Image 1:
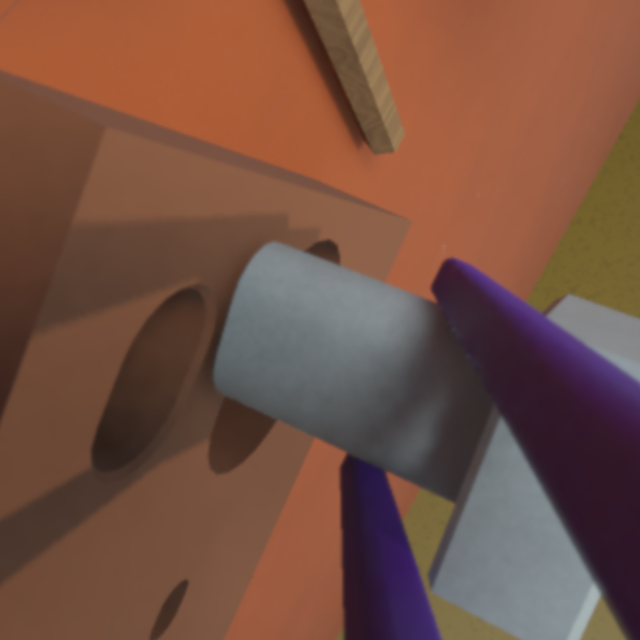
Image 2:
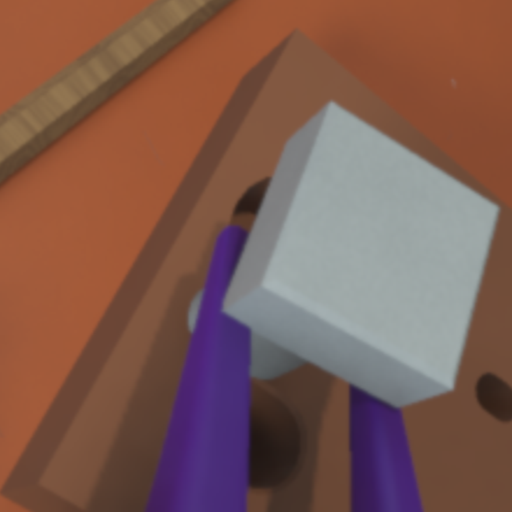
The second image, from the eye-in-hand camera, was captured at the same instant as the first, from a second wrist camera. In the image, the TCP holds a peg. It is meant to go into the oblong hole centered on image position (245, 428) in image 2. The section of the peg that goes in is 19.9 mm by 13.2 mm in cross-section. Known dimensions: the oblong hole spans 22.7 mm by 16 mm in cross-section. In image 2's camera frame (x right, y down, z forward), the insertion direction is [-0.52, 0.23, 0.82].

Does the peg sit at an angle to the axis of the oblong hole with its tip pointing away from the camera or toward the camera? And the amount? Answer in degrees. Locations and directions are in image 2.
away, 3°
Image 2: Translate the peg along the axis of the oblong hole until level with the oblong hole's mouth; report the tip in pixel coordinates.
(238, 333)
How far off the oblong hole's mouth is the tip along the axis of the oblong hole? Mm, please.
1.8 mm
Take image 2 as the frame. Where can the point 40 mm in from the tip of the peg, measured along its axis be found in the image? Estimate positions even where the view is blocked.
(371, 254)
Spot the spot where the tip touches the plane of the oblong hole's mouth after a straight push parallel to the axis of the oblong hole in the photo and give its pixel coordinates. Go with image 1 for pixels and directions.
(239, 312)
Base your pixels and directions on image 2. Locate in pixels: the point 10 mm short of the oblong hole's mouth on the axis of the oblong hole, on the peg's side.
(276, 420)
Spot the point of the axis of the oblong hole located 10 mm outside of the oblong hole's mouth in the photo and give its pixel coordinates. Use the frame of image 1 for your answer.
(231, 428)
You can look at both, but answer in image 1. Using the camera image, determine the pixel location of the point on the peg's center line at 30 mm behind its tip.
(487, 419)
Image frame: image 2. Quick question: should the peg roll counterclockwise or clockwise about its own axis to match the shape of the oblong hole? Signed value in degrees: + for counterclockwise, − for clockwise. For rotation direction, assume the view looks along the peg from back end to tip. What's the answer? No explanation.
-5
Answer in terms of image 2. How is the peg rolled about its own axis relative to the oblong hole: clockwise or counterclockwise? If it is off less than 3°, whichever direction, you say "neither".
counterclockwise
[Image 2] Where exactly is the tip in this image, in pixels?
(243, 330)
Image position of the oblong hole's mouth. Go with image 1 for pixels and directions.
(156, 385)
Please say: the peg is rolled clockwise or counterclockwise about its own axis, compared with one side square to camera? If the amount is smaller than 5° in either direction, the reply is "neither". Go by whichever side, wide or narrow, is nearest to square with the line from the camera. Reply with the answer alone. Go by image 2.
counterclockwise
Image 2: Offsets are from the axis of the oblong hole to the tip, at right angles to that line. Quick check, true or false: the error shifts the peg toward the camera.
False
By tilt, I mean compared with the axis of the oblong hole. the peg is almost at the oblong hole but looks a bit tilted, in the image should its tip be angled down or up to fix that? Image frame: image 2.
its tip should be angled up.
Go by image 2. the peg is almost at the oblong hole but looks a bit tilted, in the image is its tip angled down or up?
its tip is angled down.
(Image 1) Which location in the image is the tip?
(251, 318)
